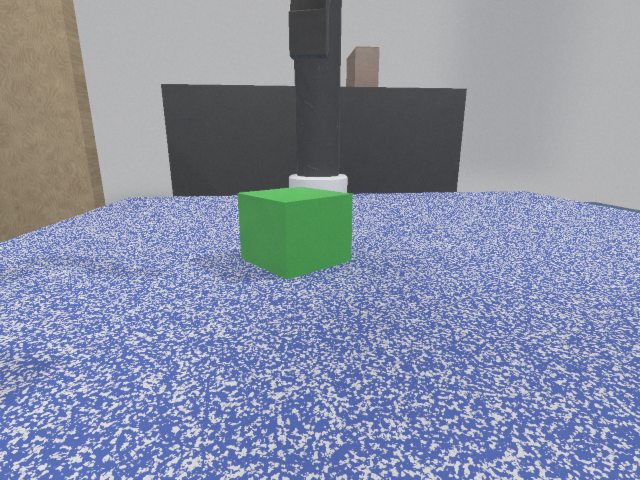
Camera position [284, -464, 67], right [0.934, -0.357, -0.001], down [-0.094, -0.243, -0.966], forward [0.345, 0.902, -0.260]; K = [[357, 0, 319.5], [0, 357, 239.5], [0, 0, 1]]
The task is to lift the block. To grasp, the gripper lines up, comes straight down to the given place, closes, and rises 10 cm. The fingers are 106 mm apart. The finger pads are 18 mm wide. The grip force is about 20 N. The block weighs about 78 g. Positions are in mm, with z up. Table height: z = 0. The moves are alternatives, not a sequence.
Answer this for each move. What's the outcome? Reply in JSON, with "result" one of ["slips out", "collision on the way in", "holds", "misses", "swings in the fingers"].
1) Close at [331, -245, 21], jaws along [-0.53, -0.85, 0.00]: {"result": "slips out"}
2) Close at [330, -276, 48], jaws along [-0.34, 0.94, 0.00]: {"result": "misses"}
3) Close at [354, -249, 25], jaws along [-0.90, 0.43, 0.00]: {"result": "slips out"}
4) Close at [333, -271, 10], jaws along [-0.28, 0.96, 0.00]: {"result": "holds"}
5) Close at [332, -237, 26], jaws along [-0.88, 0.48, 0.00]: {"result": "slips out"}
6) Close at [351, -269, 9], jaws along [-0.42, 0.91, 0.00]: {"result": "holds"}
